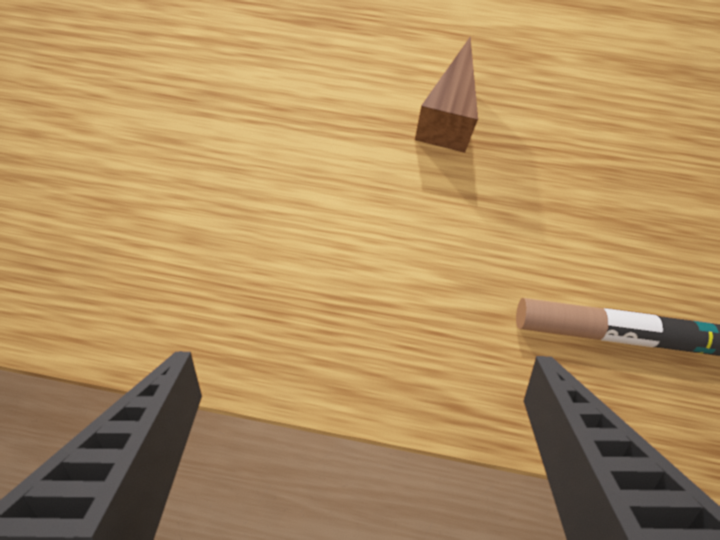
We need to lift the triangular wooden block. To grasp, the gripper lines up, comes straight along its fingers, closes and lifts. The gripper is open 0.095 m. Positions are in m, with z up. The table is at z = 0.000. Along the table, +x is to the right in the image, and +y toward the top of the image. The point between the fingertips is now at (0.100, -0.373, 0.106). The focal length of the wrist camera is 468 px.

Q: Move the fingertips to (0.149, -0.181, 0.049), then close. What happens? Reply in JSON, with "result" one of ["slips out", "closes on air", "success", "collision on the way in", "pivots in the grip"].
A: {"result": "closes on air"}

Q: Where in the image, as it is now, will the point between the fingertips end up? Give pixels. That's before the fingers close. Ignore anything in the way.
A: (456, 8)

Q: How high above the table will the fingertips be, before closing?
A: 0.049 m
